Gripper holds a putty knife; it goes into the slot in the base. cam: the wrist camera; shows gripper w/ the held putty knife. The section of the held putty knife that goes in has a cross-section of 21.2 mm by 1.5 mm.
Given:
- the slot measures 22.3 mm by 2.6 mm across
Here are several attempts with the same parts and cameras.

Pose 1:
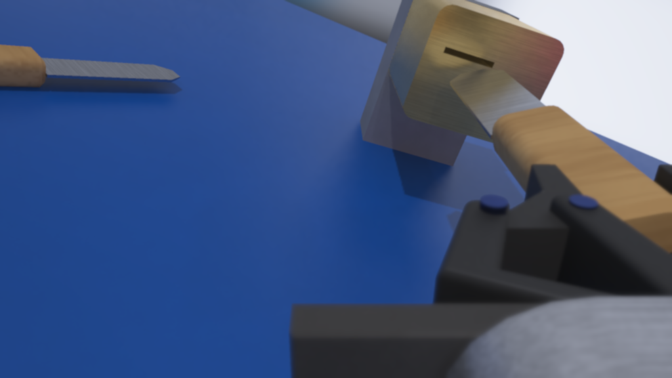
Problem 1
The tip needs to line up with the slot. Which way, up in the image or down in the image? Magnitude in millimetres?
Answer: 4.8 mm up
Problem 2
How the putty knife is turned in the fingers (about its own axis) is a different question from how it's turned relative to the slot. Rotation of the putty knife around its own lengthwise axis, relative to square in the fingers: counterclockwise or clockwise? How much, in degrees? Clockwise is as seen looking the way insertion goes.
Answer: 13 deg counterclockwise
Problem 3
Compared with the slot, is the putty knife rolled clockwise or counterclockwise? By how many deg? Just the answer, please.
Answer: 30 deg counterclockwise

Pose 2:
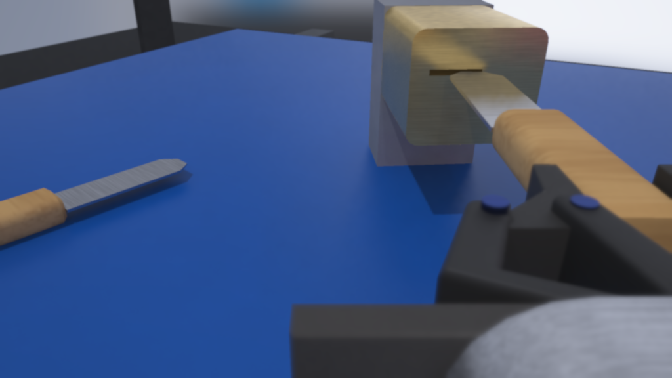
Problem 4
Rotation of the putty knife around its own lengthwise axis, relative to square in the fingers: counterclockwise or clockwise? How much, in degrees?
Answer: 0 deg
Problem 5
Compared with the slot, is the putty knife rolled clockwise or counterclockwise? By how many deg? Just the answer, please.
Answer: 0 deg

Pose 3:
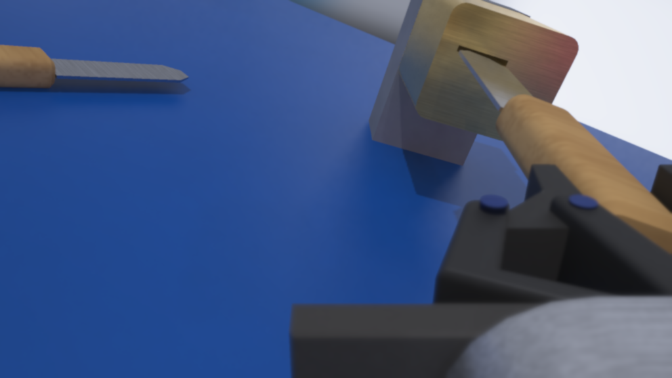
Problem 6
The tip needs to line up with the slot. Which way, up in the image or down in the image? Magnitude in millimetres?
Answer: 1.2 mm down
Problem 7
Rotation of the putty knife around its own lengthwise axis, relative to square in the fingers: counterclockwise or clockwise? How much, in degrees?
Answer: 20 deg clockwise
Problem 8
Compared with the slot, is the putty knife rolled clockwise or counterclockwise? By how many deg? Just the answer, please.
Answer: 3 deg clockwise

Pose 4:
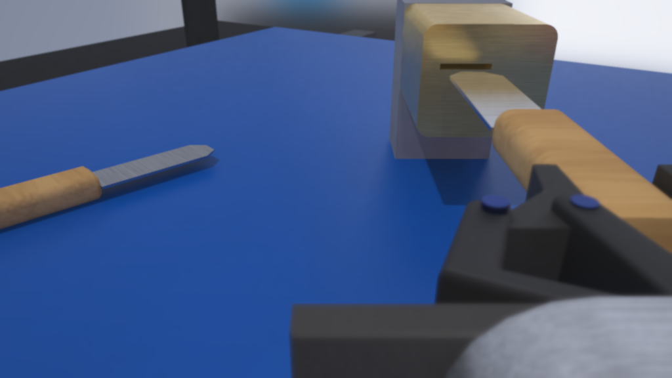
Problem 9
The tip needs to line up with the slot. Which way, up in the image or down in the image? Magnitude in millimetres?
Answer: 0.0 mm
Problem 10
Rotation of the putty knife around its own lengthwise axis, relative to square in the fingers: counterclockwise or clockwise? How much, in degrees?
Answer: 0 deg
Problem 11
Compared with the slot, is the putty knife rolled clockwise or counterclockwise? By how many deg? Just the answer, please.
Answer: 0 deg

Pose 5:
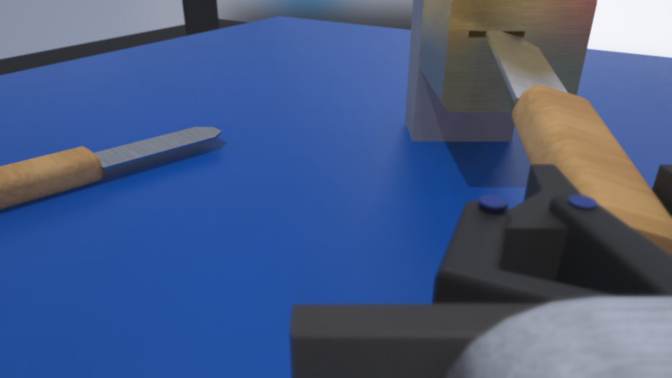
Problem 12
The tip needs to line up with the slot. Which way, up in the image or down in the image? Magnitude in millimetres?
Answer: 0.1 mm down
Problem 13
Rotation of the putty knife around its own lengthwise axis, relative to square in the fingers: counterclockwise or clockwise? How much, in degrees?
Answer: 15 deg clockwise
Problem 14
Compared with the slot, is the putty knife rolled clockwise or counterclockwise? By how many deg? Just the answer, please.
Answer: 16 deg clockwise

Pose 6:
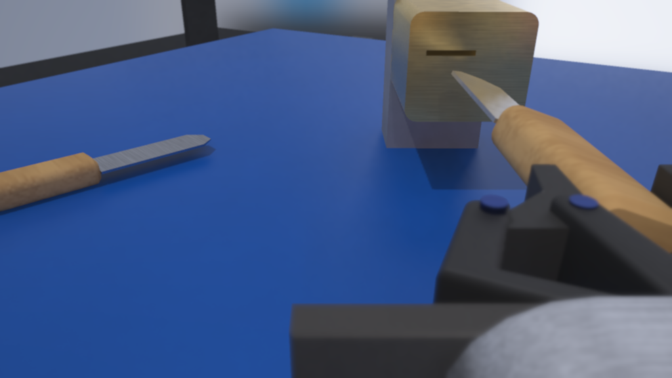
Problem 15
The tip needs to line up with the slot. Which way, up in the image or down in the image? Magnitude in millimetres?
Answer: 5.0 mm up
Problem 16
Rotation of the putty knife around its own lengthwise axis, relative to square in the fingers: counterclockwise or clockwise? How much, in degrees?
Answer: 19 deg clockwise
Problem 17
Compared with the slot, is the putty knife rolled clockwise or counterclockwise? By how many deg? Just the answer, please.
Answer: 19 deg clockwise

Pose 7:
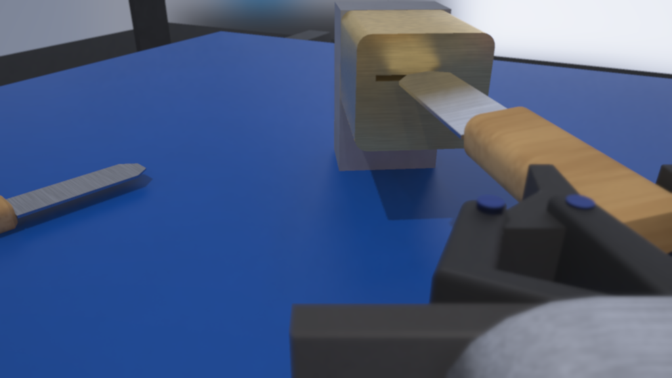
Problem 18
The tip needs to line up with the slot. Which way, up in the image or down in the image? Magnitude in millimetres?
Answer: 1.7 mm down
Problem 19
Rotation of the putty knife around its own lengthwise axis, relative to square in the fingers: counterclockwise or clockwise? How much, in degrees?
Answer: 7 deg counterclockwise
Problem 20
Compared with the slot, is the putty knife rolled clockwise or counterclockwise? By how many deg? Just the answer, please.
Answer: 7 deg counterclockwise

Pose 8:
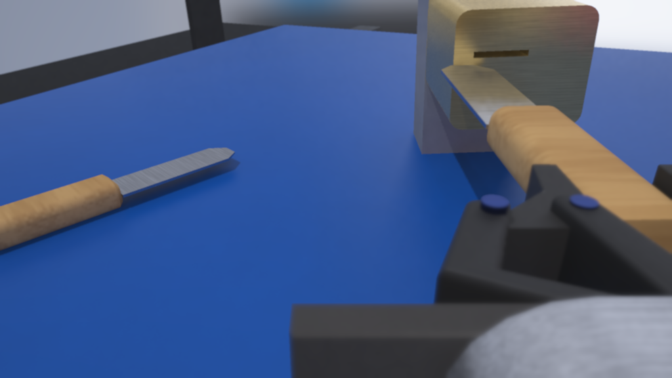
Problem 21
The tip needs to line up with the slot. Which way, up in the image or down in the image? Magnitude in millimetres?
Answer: 4.8 mm up
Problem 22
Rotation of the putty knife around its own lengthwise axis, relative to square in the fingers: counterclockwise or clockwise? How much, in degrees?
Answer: 0 deg
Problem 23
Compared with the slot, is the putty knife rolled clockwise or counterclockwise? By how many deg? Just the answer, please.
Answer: 2 deg clockwise
